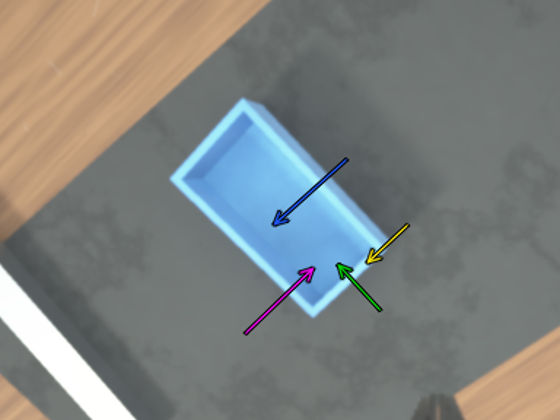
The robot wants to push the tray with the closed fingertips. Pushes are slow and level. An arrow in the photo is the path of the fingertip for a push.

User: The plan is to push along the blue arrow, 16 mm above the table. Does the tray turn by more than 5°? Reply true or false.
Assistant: false
